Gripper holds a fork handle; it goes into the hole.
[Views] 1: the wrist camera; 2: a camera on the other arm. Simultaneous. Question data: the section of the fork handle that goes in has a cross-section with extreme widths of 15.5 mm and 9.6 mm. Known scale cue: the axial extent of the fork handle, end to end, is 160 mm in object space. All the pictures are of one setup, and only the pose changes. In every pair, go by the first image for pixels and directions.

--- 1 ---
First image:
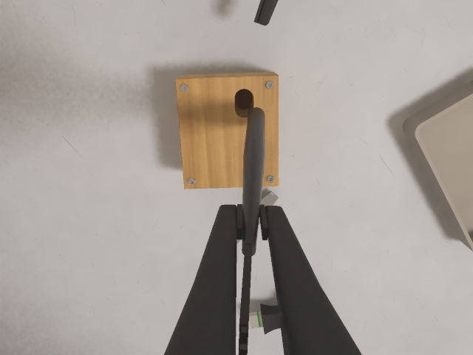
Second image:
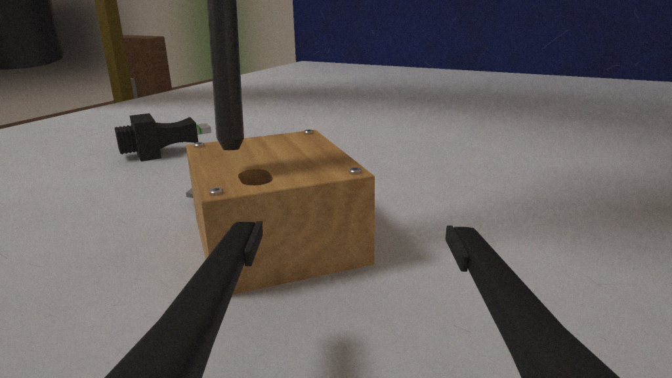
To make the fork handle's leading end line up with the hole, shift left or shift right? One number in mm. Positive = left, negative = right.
7
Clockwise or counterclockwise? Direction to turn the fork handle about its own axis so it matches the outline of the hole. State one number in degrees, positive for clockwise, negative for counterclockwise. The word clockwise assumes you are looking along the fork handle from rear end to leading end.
-3.4
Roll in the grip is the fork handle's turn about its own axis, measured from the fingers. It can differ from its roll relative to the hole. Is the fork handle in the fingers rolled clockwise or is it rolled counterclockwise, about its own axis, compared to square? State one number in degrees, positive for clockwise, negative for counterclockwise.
-0.3
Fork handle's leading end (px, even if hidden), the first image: [256, 117]
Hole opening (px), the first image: [244, 103]

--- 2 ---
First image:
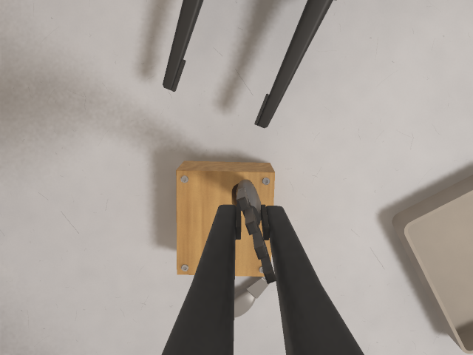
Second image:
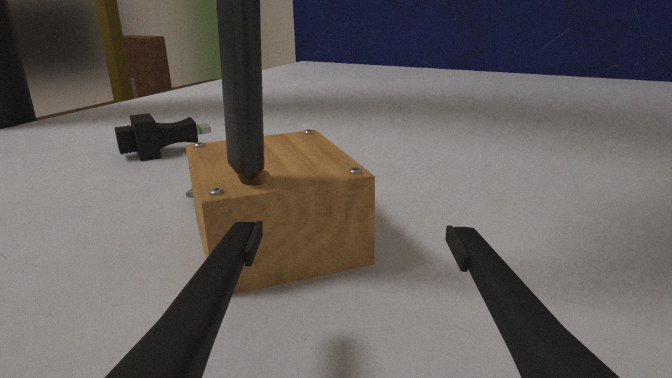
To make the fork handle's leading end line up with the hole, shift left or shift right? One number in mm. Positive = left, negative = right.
4
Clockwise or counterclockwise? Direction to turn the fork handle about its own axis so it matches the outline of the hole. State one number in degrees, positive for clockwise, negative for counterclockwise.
21.9
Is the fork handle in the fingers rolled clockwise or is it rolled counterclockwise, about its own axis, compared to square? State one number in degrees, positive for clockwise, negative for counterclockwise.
-21.8
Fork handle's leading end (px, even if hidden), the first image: [247, 191]
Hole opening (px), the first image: [240, 196]

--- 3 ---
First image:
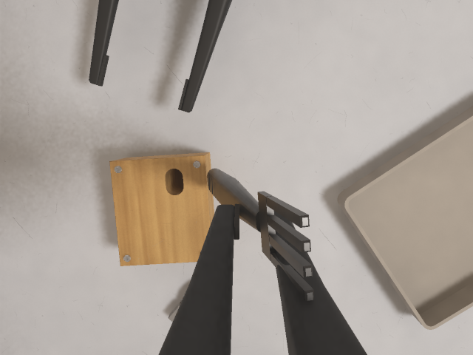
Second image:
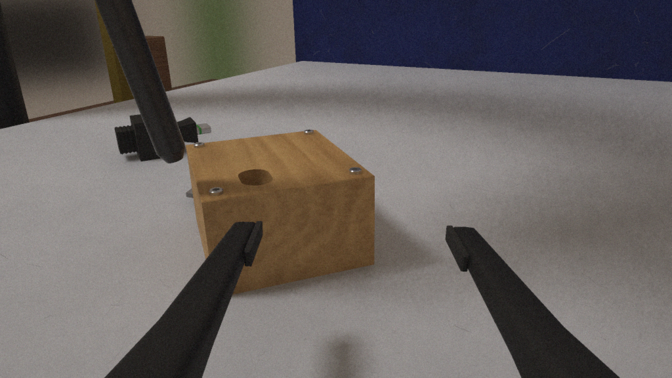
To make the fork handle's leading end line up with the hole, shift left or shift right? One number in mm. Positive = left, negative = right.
27
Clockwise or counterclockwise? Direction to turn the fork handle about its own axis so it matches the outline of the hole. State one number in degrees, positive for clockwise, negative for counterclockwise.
1.0
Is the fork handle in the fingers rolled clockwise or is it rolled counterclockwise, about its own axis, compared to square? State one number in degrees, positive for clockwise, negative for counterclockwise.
-6.2
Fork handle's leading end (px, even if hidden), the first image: [214, 180]
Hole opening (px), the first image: [174, 182]

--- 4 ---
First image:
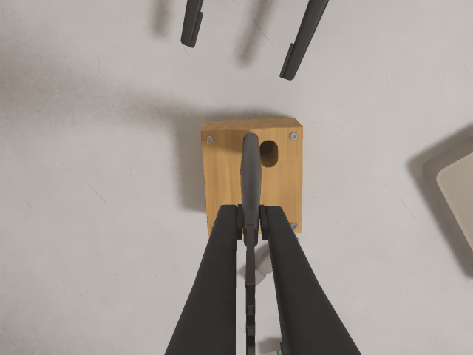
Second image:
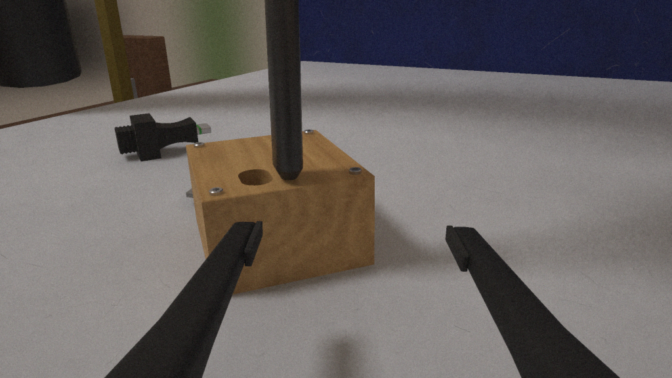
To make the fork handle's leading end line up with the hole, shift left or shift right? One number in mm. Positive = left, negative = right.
-11
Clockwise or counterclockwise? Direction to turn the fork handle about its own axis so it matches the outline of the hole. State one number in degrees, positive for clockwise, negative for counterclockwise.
-1.7
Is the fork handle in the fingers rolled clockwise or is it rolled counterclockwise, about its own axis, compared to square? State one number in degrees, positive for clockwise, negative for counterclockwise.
-2.1
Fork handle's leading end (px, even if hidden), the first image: [251, 143]
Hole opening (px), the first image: [268, 153]

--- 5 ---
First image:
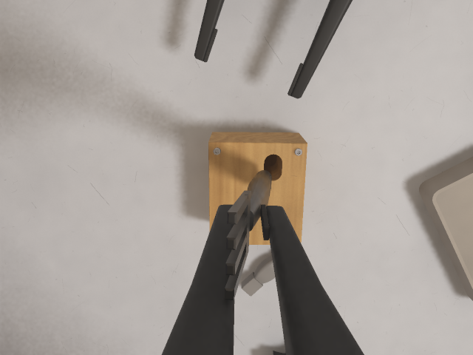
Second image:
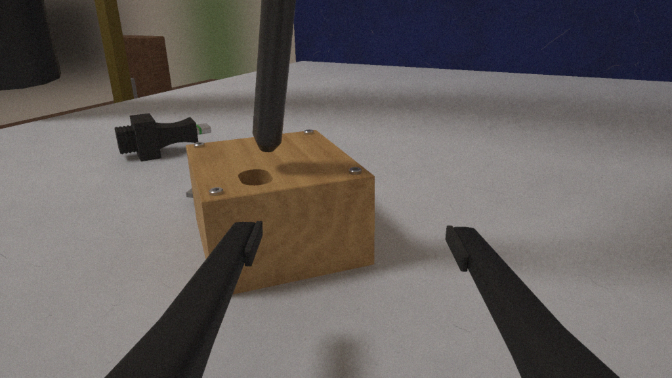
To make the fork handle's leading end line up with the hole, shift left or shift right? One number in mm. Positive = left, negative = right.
-8
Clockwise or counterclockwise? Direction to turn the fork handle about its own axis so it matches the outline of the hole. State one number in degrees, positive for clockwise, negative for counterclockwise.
-0.9
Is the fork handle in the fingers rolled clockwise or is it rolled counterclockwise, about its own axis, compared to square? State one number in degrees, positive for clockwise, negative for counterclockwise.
0.7
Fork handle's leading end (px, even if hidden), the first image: [263, 182]
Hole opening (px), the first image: [273, 167]
